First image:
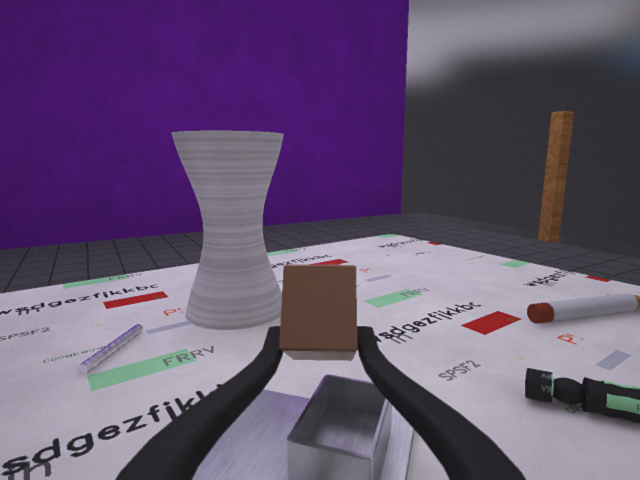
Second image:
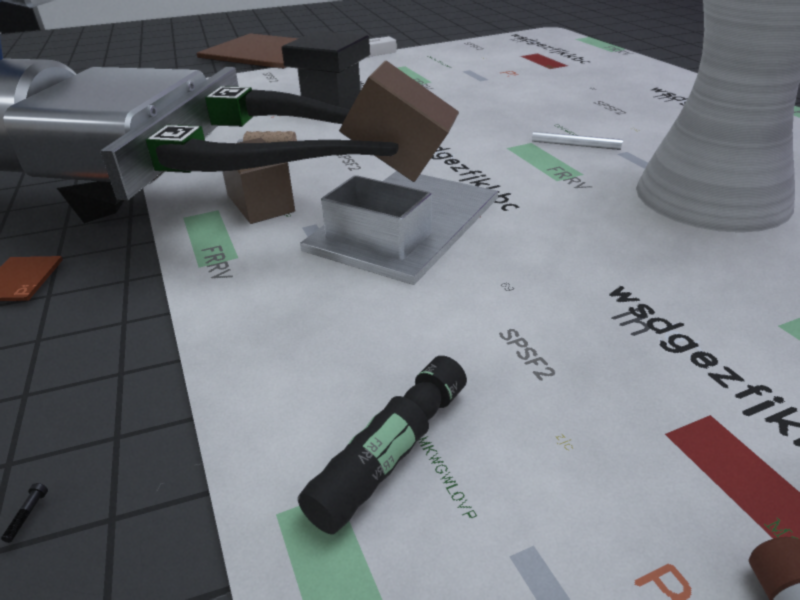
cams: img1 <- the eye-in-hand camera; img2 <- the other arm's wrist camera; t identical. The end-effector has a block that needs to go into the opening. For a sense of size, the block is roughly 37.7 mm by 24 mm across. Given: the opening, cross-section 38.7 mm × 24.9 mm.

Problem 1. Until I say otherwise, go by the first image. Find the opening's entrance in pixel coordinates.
(344,409)
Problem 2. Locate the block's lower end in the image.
(320,356)
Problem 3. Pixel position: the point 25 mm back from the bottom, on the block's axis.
(321,286)
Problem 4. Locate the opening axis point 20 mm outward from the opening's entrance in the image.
(345,356)
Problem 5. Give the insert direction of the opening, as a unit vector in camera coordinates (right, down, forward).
[0.00, 0.98, 0.20]
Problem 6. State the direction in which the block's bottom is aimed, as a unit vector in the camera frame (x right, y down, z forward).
[-0.02, 0.93, -0.36]
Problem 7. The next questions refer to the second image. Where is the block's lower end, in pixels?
(383,147)
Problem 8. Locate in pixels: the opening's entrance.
(376,195)
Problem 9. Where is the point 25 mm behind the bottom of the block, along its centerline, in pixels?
(413,99)
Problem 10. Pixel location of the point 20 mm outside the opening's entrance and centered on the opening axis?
(373,152)
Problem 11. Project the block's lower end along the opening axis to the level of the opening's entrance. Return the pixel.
(386,187)
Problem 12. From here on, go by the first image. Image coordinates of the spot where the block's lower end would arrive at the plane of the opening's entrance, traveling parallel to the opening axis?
(320,405)
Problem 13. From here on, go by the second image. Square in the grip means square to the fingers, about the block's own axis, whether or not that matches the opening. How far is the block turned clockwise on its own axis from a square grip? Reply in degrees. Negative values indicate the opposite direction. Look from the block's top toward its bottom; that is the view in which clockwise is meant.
2
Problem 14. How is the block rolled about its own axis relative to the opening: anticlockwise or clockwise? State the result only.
Anticlockwise
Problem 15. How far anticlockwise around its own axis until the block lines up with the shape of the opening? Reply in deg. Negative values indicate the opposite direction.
-16
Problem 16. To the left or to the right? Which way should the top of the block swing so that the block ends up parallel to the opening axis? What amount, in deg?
Left, 31 deg
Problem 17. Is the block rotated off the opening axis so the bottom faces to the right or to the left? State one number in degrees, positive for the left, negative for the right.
31
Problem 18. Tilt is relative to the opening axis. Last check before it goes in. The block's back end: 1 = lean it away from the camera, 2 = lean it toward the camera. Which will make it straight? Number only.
1
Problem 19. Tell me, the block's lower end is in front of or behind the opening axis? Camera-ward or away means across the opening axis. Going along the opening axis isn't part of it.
Behind
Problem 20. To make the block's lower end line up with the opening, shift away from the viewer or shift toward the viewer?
Toward
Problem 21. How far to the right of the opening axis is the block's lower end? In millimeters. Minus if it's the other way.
4.6
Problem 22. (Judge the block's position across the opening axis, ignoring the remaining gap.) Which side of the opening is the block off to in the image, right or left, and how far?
Right, 4.6 mm
